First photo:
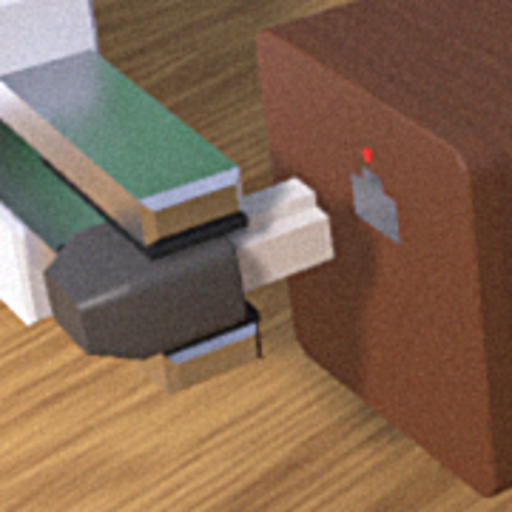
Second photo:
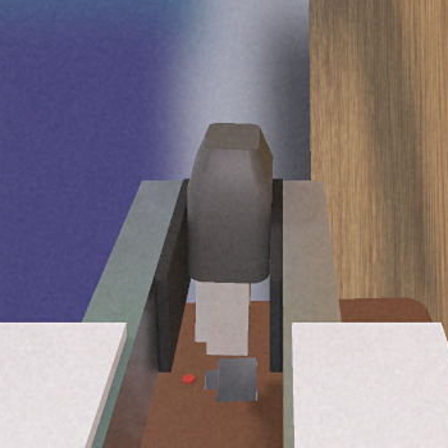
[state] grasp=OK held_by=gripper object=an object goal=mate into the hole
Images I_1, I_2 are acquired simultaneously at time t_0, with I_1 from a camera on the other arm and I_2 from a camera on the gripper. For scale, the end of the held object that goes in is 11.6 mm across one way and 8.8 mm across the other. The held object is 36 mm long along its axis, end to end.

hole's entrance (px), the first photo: [375, 208]
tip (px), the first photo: [311, 219]
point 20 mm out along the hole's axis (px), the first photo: [248, 254]
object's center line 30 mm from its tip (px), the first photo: [109, 296]
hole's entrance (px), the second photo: [237, 378]
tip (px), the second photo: [229, 334]
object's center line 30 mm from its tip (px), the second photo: [232, 171]
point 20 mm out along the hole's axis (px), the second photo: [235, 275]
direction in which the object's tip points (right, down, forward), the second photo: [-0.03, 0.96, 0.27]
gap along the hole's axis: 9.5 mm
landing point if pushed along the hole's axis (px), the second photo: [230, 383]
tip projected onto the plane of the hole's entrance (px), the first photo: [370, 197]
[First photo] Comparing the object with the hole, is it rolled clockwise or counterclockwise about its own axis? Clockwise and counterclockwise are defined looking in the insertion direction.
clockwise
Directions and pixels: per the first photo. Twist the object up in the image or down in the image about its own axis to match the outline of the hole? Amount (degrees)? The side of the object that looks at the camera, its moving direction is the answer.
up, 2.5°
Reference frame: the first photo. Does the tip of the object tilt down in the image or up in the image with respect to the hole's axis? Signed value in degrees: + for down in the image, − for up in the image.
-1.1
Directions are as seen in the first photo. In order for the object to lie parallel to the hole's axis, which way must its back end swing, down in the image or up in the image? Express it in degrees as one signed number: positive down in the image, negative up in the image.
-1.1
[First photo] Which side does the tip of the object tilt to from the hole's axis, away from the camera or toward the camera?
toward
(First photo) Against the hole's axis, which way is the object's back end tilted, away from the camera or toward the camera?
away
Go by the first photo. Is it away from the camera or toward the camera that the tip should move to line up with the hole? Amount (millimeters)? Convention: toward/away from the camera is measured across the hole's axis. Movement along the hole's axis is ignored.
toward, 0.3 mm
